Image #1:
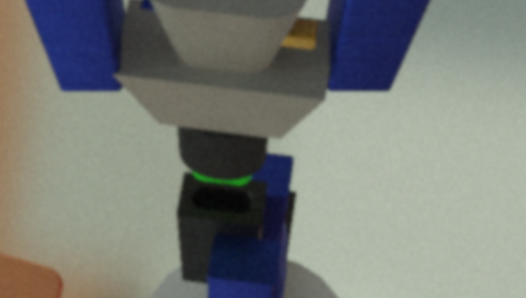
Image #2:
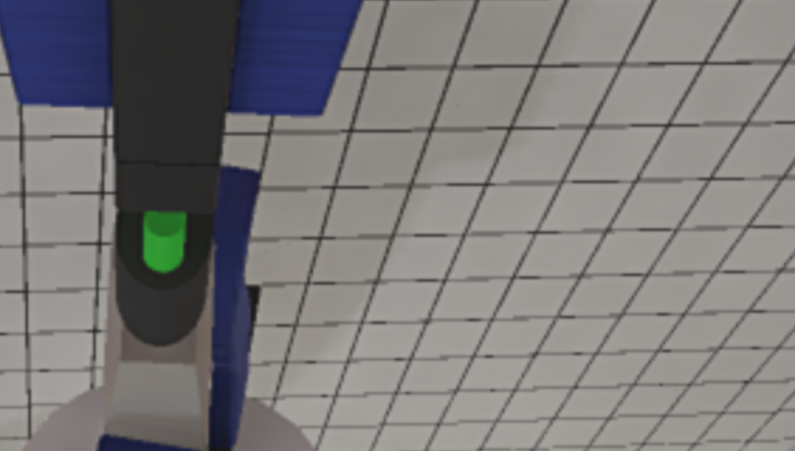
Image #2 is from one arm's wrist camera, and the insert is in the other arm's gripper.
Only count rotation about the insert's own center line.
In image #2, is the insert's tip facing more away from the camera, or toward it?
Toward
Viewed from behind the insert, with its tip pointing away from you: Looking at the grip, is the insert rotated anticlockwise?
No
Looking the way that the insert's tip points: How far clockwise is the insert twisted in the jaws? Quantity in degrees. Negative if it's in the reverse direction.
+8
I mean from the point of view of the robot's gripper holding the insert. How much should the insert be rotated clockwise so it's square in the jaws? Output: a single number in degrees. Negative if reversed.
-8
